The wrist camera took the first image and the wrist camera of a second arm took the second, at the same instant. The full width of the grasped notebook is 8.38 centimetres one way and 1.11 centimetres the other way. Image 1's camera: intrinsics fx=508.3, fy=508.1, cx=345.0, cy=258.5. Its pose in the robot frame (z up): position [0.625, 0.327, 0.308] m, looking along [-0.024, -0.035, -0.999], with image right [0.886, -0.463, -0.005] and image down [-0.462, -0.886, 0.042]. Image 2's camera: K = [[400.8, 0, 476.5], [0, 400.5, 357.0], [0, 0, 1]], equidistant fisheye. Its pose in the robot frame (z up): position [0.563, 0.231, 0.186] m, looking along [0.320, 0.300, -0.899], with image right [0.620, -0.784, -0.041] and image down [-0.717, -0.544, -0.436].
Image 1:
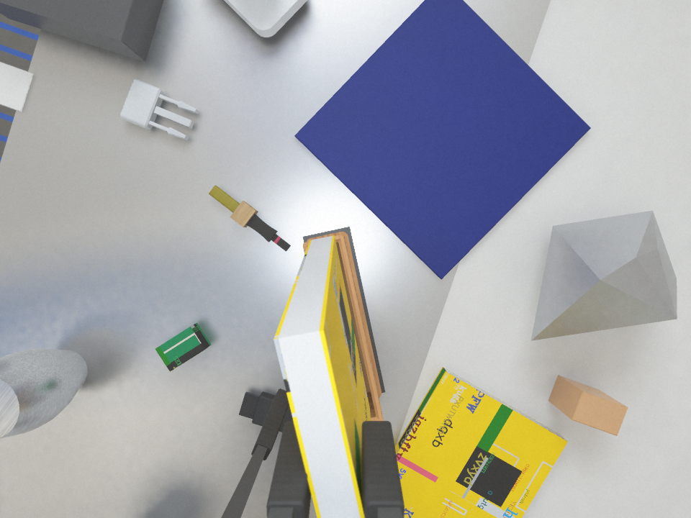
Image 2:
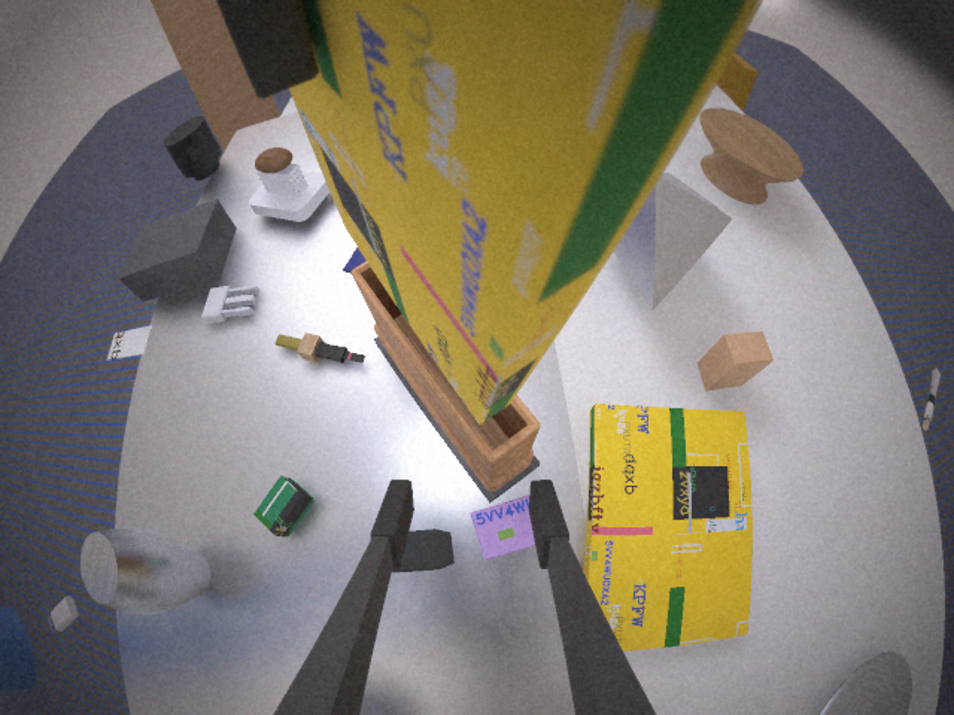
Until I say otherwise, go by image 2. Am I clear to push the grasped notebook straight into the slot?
No. Tilt the grasped notebook's back end 11 deg farther from the camera, pivoting on its leading end. Shift the grasped notebook 1.6 mm right and 5.2 mm closer to the camera. Then slide it straight in.
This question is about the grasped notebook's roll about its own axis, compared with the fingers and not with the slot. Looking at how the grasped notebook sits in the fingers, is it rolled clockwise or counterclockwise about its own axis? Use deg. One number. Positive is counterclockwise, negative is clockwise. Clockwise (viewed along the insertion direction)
11
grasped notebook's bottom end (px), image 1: x=340, y=327
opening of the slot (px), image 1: x=343, y=333
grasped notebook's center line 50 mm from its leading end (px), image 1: x=339, y=376
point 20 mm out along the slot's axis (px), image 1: x=342, y=342
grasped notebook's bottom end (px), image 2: x=418, y=307
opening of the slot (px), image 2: x=432, y=337
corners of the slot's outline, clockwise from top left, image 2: x=359, y=271, x=388, y=253, x=528, y=423, x=492, y=450
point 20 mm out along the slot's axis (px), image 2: x=423, y=305
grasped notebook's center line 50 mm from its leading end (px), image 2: x=396, y=214
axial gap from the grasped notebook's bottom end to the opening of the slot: 12.3 mm
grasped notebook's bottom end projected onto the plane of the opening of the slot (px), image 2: x=424, y=326
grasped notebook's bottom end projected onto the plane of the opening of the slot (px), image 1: x=341, y=322
